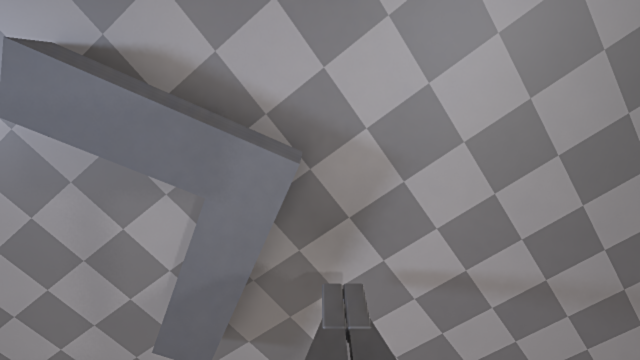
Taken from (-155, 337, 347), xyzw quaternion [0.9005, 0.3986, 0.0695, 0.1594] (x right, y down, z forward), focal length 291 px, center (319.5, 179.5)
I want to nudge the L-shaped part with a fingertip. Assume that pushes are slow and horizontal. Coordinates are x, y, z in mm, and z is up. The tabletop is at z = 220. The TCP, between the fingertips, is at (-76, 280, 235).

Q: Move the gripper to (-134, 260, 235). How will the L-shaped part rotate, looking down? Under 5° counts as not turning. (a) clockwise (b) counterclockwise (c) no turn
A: c
